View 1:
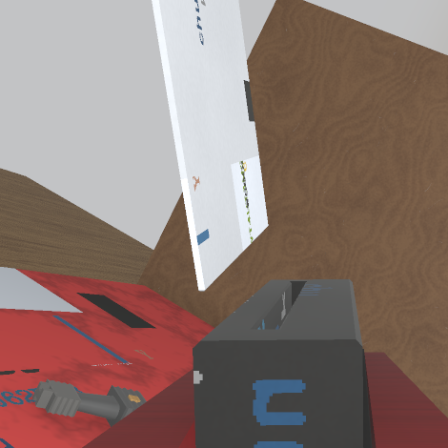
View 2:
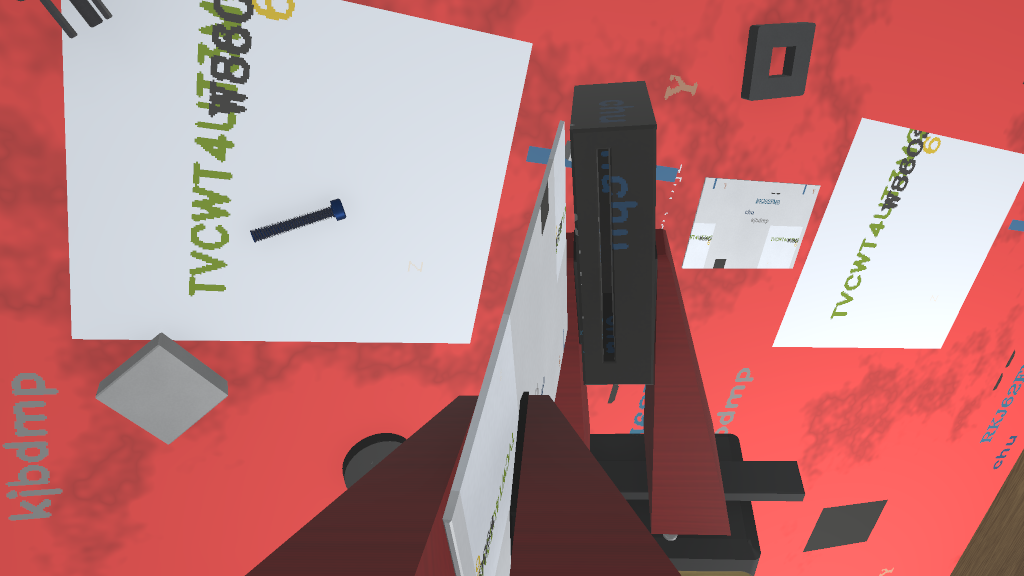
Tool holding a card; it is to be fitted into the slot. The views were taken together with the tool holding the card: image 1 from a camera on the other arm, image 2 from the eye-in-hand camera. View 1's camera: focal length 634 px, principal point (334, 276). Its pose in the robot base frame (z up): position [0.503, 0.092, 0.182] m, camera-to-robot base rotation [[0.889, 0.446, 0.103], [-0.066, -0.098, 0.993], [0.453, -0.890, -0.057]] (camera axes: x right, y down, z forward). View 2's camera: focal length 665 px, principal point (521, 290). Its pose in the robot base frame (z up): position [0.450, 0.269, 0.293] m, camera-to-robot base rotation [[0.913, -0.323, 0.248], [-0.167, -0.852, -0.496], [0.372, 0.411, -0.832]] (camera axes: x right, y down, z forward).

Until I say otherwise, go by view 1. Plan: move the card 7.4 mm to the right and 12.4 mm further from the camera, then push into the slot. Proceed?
Not yet. That move goes the wrong way. Swing the card's tail end 6° to the right and 8° further from the camera, pivoting on its leading end. Turn it 3° anticlockwise, as seen from its tail end. Move the card 7.4 mm to the right and 12.4 mm nearer to the camera. Then guide it straight in.

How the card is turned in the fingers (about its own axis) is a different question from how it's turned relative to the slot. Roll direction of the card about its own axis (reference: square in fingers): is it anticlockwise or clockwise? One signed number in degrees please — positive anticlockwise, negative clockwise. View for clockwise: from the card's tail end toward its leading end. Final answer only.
1

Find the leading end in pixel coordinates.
(241, 251)

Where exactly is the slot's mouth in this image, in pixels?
(286, 298)

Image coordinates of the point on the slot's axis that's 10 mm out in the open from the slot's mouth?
(285, 236)

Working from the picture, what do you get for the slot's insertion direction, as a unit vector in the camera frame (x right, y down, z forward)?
[0.01, 1.00, 0.09]

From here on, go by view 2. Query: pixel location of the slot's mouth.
(606, 265)

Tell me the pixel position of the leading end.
(564, 236)

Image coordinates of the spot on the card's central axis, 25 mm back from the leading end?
(547, 312)

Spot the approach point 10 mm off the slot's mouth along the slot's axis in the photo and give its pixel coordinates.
(607, 287)

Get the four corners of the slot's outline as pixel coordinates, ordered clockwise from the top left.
(596, 149), (609, 149), (614, 362), (603, 362)

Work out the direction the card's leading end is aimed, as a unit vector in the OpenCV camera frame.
[0.17, -0.63, 0.76]

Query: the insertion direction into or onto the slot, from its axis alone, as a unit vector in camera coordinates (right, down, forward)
[0.09, -0.51, 0.86]

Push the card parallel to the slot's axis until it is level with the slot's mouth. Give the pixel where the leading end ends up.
(565, 222)

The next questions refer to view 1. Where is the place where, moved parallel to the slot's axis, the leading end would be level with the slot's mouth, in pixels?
(242, 291)

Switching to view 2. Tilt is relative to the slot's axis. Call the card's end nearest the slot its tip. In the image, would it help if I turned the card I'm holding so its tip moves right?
No

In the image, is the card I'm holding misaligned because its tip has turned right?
Yes
